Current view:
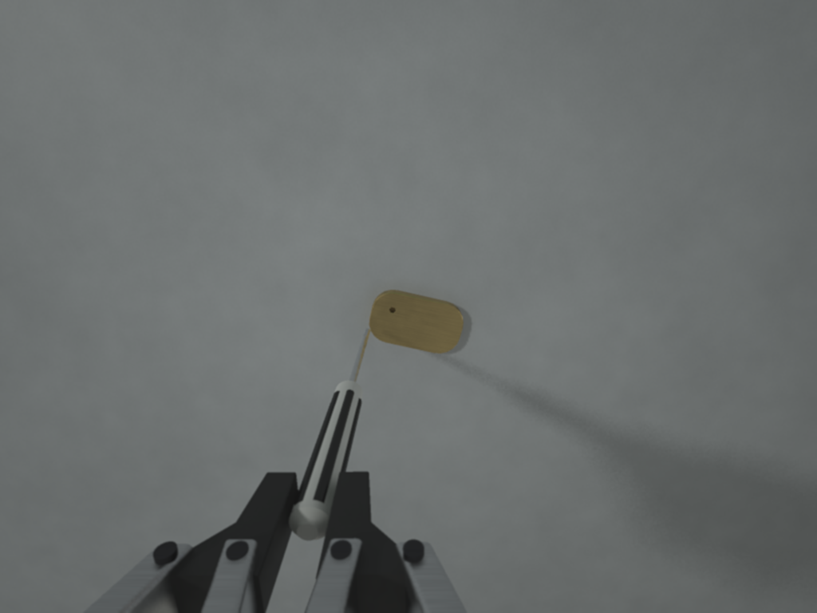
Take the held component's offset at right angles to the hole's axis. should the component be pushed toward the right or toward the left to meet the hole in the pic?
toward the right
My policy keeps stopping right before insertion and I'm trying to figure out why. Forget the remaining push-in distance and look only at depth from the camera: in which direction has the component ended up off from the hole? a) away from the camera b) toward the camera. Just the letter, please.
a
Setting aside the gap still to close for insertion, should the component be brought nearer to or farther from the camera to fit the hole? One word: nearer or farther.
nearer
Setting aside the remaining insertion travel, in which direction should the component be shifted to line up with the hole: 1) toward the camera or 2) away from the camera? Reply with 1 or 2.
1
